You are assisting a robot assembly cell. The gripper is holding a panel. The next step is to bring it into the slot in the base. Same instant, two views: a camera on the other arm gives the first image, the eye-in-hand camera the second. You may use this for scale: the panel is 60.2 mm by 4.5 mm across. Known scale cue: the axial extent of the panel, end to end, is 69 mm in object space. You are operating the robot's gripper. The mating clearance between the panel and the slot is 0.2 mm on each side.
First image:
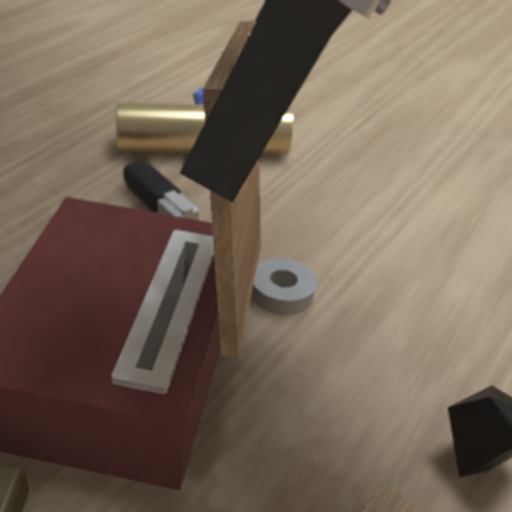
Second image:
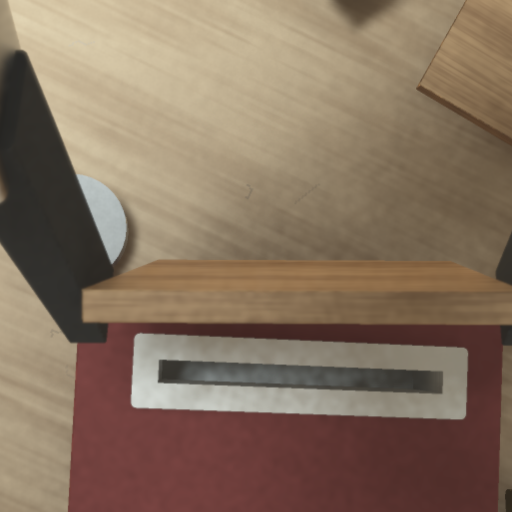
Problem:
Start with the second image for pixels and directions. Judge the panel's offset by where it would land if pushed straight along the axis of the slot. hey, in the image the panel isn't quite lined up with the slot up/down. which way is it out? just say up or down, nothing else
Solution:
up

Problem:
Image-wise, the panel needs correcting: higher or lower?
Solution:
Lower

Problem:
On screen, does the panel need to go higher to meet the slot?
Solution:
No

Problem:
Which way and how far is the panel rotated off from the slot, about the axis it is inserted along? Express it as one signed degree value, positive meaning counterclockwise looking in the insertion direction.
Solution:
+3°

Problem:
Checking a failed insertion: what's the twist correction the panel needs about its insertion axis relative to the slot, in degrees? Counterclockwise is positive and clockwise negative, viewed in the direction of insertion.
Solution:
-3°

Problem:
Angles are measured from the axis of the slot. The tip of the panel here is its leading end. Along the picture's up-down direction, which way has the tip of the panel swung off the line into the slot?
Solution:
Upward

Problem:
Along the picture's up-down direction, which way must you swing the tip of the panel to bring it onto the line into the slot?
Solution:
Downward

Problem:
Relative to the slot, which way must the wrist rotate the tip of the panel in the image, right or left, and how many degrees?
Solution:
Left, 7 degrees
